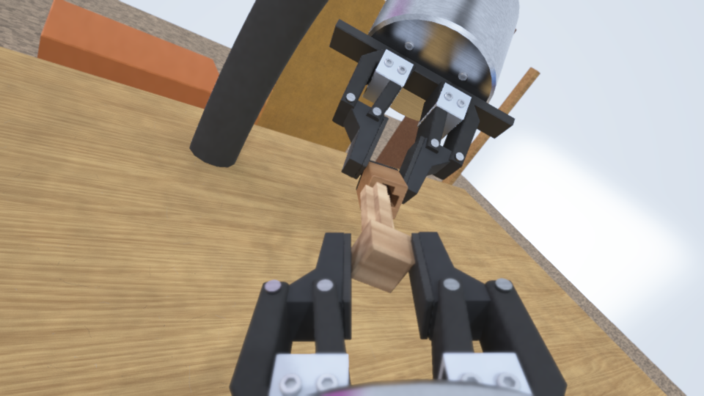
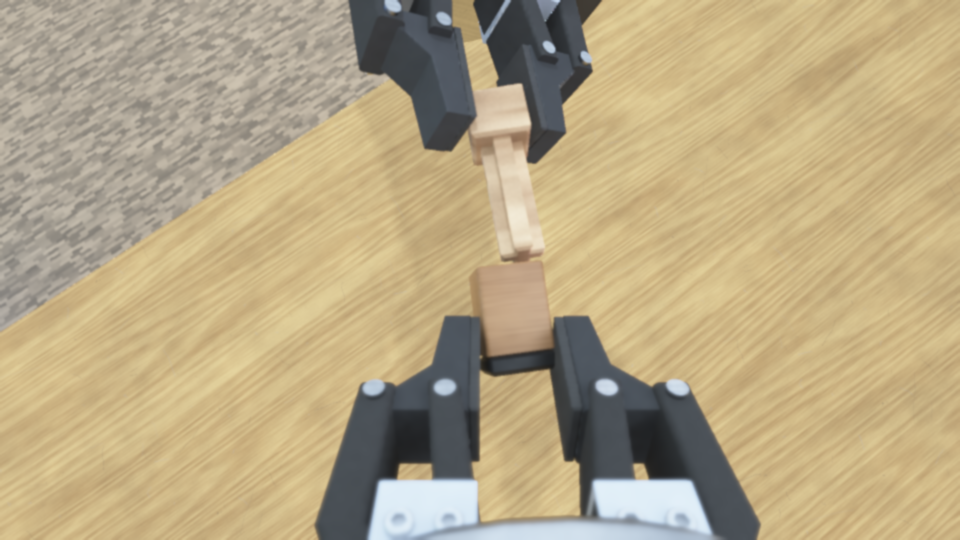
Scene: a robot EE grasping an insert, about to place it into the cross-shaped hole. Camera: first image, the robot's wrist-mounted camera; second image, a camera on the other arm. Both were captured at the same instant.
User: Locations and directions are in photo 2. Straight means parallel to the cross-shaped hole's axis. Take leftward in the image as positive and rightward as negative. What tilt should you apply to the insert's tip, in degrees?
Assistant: 3°
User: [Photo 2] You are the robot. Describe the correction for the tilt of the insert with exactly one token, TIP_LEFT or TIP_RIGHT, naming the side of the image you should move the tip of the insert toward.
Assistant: TIP_LEFT
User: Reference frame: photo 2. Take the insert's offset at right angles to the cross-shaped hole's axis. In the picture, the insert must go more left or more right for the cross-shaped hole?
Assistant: More left
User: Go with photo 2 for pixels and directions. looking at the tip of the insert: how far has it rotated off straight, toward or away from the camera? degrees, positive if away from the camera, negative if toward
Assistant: -11°
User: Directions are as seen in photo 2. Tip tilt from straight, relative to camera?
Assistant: 11° toward the camera.
